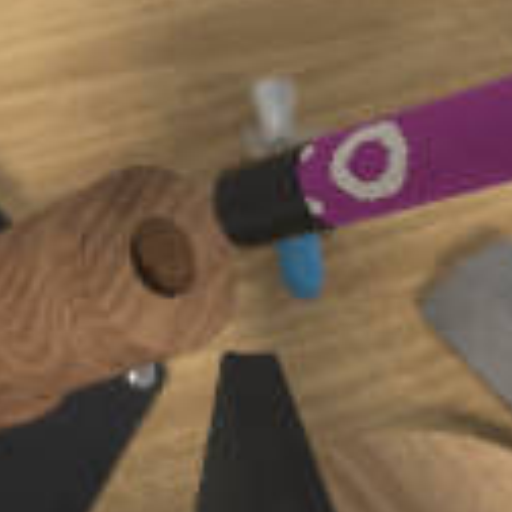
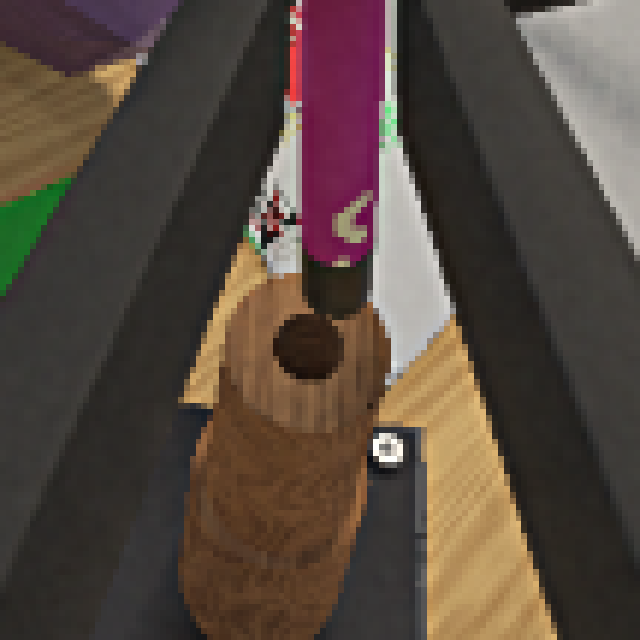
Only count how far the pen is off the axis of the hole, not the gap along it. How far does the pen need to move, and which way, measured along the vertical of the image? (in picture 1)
1.8 mm toward the bottom
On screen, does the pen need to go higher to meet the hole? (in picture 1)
No
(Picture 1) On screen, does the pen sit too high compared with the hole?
Yes
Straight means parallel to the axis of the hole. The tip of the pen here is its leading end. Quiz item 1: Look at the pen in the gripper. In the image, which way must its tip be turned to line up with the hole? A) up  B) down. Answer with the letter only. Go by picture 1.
B
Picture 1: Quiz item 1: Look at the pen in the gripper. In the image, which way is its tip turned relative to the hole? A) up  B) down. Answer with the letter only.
A
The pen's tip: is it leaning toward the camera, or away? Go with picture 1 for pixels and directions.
toward
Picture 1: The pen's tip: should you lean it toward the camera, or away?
away
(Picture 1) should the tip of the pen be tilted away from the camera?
yes
